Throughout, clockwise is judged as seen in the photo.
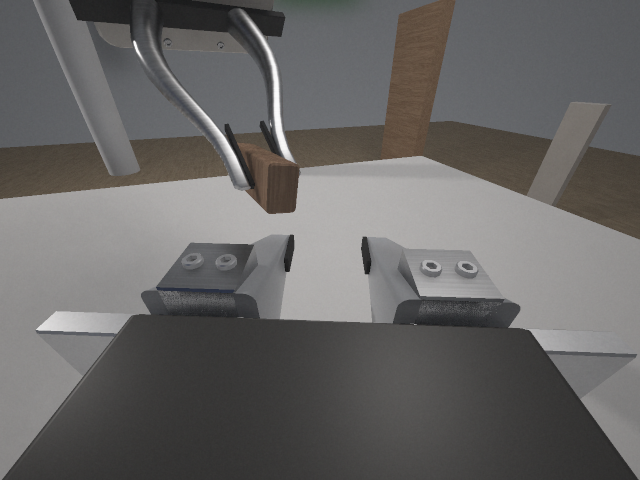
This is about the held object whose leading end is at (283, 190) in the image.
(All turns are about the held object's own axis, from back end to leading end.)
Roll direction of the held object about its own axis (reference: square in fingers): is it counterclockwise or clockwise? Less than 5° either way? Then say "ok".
clockwise
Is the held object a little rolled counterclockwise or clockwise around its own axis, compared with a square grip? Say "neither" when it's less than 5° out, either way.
clockwise
